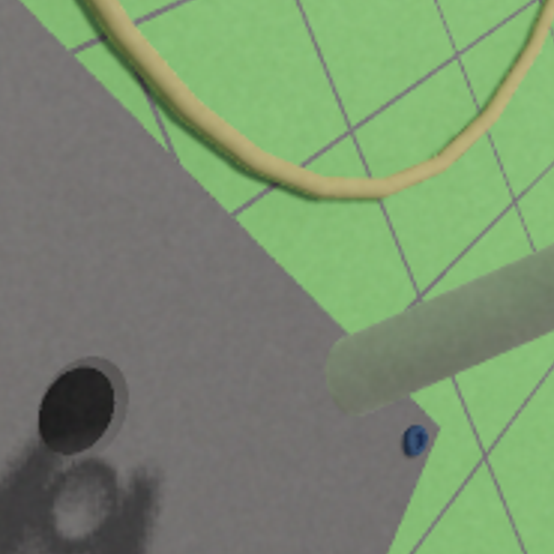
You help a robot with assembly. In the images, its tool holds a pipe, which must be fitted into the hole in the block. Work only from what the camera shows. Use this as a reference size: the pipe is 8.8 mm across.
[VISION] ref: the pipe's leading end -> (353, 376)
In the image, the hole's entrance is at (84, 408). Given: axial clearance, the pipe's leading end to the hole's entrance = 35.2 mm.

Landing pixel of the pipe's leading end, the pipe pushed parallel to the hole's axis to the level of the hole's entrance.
(116, 418)
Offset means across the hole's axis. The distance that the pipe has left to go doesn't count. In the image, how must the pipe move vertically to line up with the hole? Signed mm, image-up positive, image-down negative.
+1.8 mm
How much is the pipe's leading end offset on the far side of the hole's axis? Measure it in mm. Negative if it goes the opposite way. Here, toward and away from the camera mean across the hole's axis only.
4.2
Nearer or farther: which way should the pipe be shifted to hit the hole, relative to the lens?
Nearer
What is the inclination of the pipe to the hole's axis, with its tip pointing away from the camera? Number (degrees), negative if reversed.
-5
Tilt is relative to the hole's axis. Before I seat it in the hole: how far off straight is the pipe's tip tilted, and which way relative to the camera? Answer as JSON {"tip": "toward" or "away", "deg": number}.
{"tip": "toward", "deg": 5}
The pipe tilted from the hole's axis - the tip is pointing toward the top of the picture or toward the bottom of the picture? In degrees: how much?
12 deg down
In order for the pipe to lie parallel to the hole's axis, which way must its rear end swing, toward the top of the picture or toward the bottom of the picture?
Down
